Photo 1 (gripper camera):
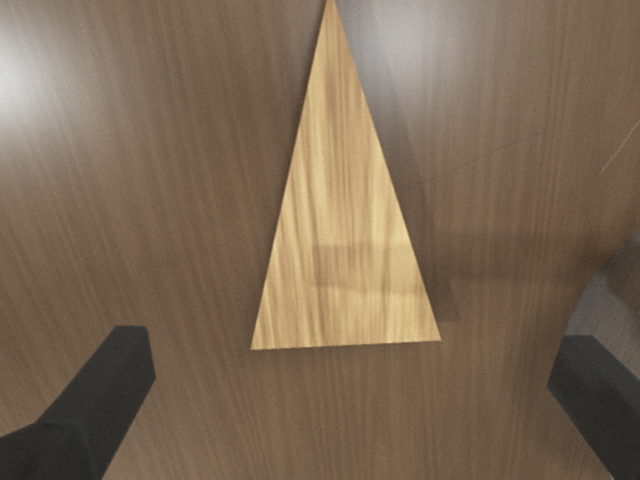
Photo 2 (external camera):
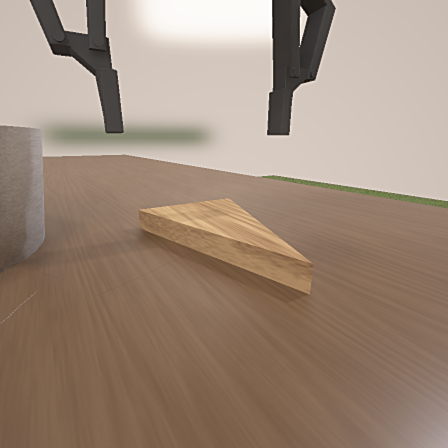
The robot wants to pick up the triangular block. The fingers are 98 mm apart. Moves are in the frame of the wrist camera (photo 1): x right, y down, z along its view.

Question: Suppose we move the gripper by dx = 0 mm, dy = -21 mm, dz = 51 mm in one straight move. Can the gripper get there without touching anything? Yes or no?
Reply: Yes

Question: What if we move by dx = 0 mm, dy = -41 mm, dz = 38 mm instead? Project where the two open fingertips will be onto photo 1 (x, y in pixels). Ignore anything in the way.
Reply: (200, 200) and (487, 207)

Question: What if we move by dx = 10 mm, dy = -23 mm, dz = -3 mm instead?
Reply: (190, 261) and (604, 270)
